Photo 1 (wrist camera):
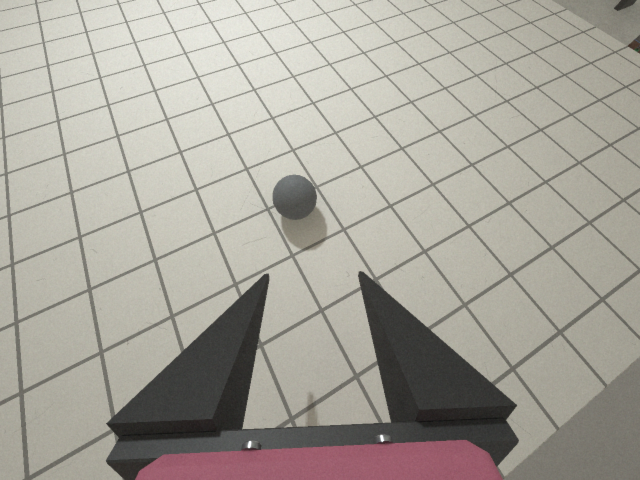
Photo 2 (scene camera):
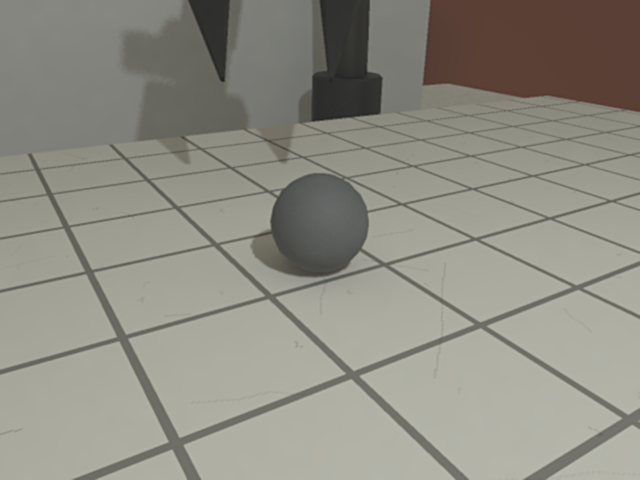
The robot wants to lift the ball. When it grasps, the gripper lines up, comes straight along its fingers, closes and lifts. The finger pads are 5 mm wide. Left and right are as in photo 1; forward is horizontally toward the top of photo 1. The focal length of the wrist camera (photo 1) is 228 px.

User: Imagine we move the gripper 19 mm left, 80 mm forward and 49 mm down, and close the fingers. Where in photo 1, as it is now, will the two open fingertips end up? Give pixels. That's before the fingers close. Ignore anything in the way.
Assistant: (265, 204) and (324, 203)

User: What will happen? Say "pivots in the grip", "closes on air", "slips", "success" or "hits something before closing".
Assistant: success

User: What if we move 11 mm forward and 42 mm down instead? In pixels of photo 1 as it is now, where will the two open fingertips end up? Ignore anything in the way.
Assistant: (280, 273) and (348, 272)
